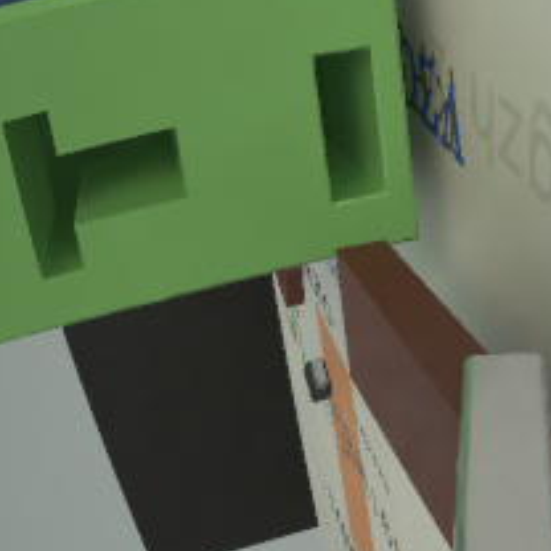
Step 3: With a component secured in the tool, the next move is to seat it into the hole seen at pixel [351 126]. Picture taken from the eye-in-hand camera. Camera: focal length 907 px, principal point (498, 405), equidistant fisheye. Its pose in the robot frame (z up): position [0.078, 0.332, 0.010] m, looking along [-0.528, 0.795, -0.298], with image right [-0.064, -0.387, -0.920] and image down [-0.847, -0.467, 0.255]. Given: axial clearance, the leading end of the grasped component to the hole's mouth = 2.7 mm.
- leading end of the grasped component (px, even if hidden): (365, 307)
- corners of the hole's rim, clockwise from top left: (313, 57), (370, 47), (387, 192), (333, 203)
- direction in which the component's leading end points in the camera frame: [-0.39, -0.47, 0.79]
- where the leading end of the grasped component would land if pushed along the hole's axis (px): (361, 302)
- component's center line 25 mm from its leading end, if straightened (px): (403, 361)

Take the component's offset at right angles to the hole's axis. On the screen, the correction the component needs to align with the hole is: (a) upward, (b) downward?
(a) upward

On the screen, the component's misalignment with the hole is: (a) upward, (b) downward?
(b) downward

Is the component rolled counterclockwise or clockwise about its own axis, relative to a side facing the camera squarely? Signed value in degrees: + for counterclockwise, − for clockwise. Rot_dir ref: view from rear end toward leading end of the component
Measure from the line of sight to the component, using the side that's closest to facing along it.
-26

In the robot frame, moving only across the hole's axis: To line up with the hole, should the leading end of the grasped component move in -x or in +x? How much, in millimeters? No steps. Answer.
35.6 mm +x

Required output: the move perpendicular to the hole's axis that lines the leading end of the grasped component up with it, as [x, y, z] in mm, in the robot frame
[35.6, 0.0, -2.6]

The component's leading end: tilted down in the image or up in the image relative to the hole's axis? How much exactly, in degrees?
0 degrees

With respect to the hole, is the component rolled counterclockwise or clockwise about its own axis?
clockwise

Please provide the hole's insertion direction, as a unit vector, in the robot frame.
[0.00, 1.00, 0.00]
